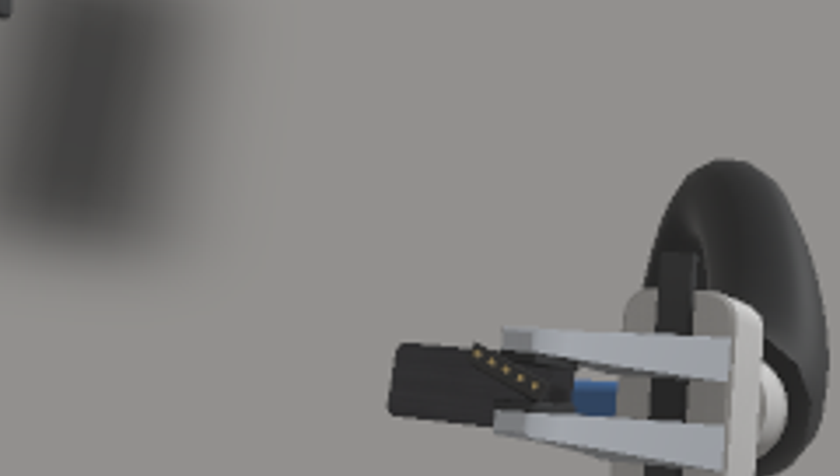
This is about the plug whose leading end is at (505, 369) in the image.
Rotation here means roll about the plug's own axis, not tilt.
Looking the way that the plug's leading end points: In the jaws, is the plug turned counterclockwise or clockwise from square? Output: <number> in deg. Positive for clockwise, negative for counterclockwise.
-25
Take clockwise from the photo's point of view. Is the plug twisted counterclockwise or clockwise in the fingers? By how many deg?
Clockwise, 25°
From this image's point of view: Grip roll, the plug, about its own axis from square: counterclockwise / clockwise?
Clockwise
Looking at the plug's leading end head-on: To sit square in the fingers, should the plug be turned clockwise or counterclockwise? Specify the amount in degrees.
Counterclockwise, 25°
